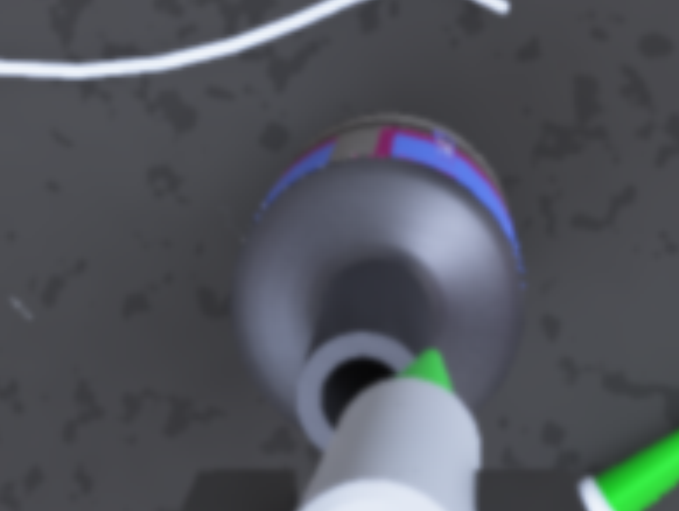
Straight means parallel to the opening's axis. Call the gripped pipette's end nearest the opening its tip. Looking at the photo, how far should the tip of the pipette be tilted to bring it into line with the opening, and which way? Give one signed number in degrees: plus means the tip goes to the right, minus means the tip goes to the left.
-2°

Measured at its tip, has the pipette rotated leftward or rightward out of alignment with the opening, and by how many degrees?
Rightward, 2°

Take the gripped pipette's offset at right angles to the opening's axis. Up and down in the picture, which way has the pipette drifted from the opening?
Up

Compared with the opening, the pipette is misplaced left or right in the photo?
Right

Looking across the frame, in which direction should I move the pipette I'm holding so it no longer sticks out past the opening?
To the left.

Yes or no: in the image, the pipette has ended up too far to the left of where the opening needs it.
No

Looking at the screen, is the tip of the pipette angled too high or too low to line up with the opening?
Too low
